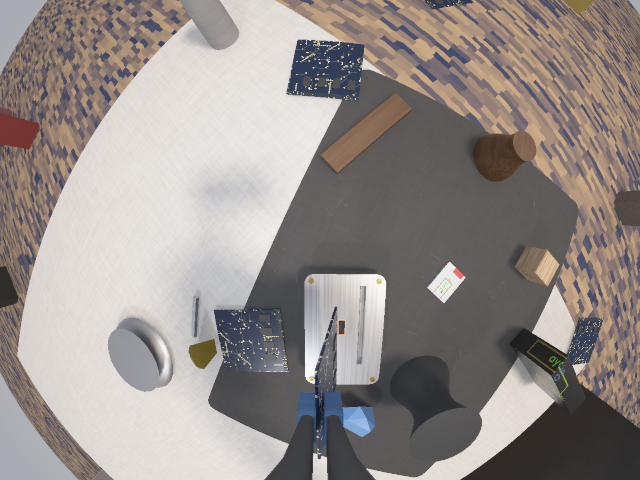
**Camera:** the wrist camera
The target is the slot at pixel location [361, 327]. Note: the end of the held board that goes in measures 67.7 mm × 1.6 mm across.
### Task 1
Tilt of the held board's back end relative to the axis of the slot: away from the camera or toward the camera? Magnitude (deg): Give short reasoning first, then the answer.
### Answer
Leading end at [335, 350]
50 mm back along its center line: [323, 399]
If it were straight, that would be at [334, 392]
The difference has a component of 7.2 px away from the camera
At about 1.45 px/mm, that's 7.2 / 1.45 = 5.0 mm
Its back end leans asin(5.0 / 50) = 6° that way, so its leading end points toward the camera
=> away, 6°

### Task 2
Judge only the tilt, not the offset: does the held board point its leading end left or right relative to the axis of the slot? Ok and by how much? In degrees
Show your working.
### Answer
Leading end at [335, 350]
50 mm back along its center line: [323, 399]
If it were straight, that would be at [334, 392]
The difference has a component of 11.6 px left
At about 1.9 px/mm, that's 11.6 / 1.9 = 6.1 mm
Its back end leans asin(6.1 / 50) = 7° that way, so its leading end points right
=> right, 7°

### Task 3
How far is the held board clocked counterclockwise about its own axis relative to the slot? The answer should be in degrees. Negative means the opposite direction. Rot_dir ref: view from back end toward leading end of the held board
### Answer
0

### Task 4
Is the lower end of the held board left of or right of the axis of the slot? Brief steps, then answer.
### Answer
Leading end at [335, 350], slot at [361, 327]
Gap along the axis ≈ 39.1 mm
Pushed straight in, it lands at [336, 328]
Its miss has a component of 25.0 px left
Scale that way ≈ 1.22 px/mm
Offset = 25.0 / 1.22 = 20.5 mm
=> left

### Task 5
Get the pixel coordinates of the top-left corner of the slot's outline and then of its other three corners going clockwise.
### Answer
[360, 286], [365, 286], [361, 363], [357, 364]

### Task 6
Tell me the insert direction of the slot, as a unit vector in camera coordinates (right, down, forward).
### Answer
[0.07, -0.07, 1.00]
